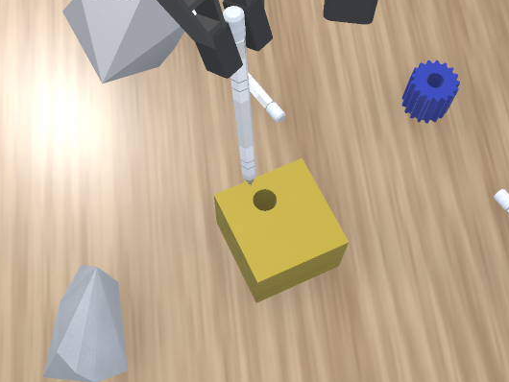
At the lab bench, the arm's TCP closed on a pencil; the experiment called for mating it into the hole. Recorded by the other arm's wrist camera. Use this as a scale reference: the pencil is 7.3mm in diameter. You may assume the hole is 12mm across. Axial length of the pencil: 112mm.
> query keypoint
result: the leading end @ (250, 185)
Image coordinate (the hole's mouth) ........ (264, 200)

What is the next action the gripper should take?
Tilt the pencil's back end 3.8° right and 3.5° to the near side, pivoting on its leading end. Move the pencil 7.5 mm right and 7.4 mm to the near side. Then guide it straight in.
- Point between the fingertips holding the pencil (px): (239, 54)
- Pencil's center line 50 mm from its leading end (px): (244, 124)
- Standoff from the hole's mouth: 1.0 mm
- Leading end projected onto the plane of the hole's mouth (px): (250, 186)
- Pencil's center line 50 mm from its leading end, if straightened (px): (251, 130)
